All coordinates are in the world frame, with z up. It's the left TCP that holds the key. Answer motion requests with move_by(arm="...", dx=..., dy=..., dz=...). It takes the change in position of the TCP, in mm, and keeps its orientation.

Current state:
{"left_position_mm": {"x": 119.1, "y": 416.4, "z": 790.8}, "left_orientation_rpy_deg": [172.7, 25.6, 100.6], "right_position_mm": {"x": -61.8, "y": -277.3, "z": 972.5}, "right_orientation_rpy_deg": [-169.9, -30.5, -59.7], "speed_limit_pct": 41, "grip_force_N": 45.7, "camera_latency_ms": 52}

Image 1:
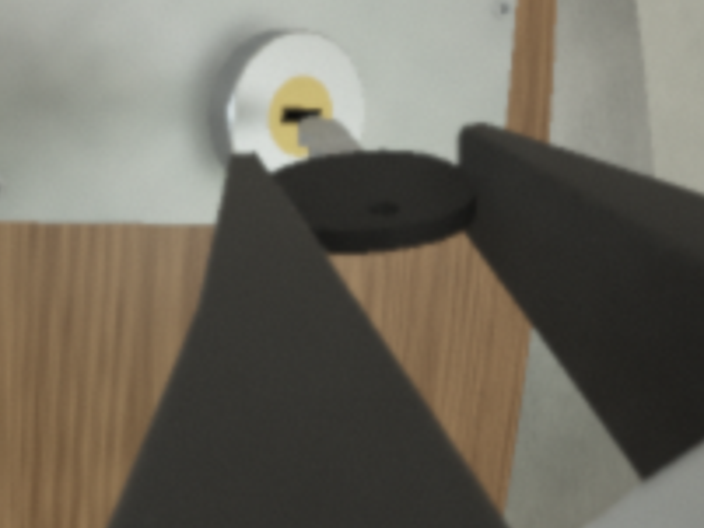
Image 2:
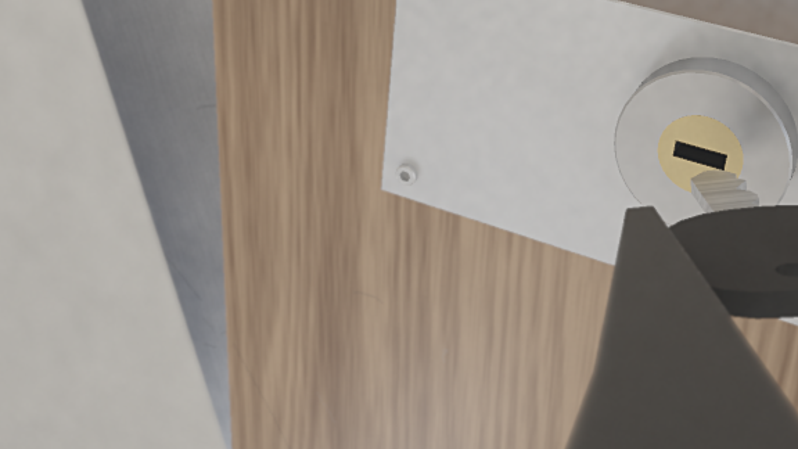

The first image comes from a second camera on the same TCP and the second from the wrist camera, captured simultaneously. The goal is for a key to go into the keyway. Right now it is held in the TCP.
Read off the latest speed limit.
41%

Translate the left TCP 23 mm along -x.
move_by(arm="left", dx=-23.0, dy=0.0, dz=0.0)

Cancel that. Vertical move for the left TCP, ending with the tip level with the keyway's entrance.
move_by(arm="left", dx=0.0, dy=0.0, dz=-7.6)
